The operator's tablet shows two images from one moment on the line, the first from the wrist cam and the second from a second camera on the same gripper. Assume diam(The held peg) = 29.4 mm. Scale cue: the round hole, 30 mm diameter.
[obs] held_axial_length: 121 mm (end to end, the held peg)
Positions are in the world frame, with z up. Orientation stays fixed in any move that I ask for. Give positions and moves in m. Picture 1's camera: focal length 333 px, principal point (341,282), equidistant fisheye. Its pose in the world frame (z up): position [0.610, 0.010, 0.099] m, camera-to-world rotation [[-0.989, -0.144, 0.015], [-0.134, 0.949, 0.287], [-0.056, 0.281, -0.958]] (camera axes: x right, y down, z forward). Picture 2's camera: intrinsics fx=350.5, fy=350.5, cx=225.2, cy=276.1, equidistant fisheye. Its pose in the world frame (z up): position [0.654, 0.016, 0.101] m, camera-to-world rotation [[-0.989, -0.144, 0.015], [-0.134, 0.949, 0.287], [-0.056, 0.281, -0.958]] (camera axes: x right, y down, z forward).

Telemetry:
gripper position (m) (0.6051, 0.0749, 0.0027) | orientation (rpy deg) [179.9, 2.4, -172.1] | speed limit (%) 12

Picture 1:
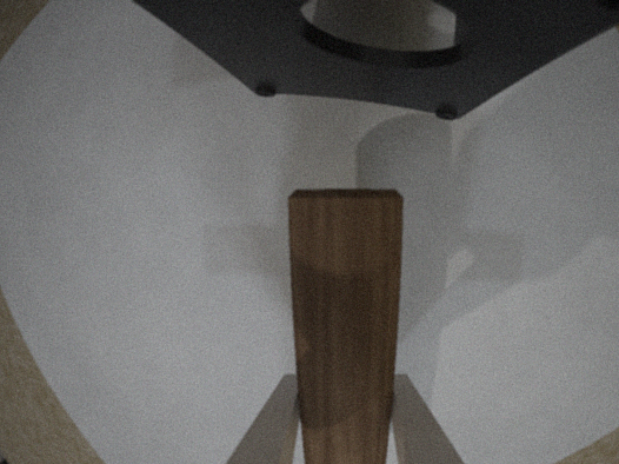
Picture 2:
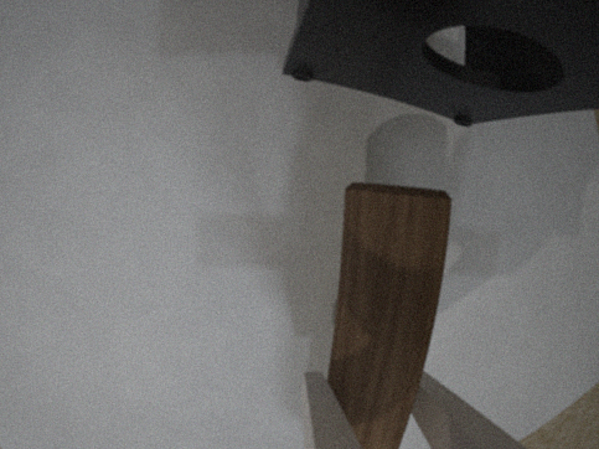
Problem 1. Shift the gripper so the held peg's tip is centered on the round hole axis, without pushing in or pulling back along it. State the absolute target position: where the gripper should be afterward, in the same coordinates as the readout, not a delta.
(0.6010, 0.0749, 0.0338)
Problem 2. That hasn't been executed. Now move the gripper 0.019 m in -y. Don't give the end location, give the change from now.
(0.0000, -0.0190, 0.0000)
